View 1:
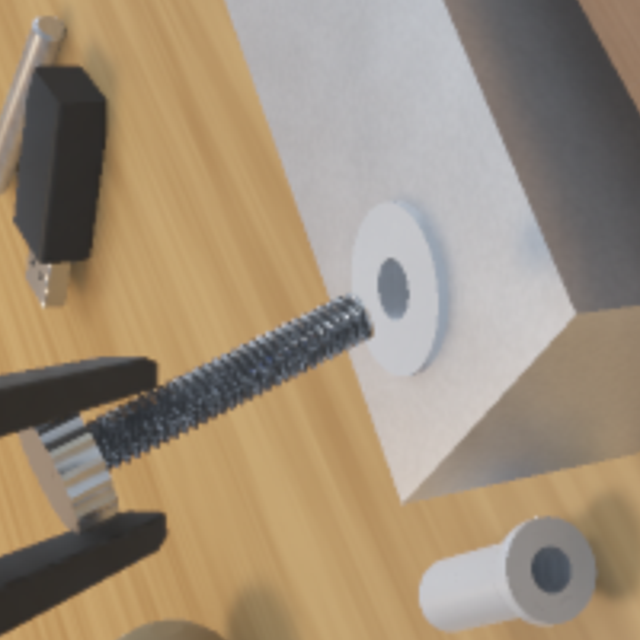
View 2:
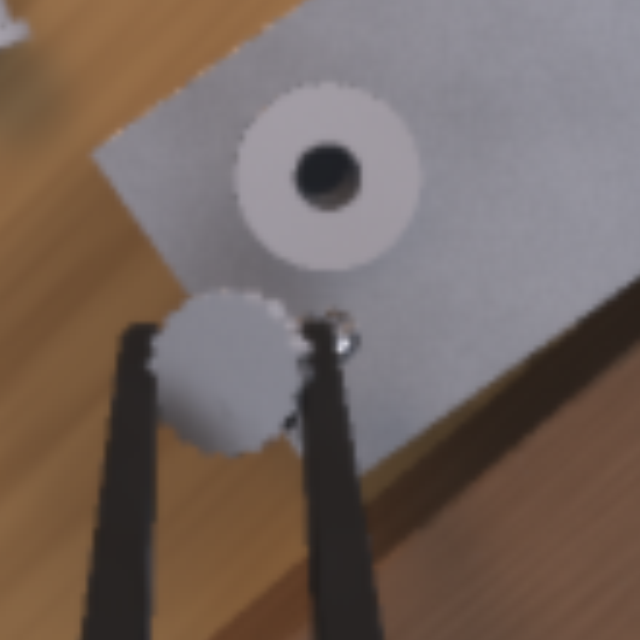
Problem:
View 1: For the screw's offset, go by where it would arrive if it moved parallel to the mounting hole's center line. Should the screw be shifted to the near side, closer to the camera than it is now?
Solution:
No

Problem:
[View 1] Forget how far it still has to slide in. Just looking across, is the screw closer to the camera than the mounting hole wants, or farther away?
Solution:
closer

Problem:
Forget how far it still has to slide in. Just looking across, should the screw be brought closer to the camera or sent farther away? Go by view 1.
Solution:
farther away

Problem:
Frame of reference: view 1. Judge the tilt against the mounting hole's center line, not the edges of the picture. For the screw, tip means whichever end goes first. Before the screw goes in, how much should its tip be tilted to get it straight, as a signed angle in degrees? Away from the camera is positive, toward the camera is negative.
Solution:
+7°

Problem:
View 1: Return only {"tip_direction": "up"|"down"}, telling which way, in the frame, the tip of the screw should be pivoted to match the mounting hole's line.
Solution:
{"tip_direction": "down"}

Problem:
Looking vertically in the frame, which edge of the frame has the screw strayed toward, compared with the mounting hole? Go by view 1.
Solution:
The bottom edge
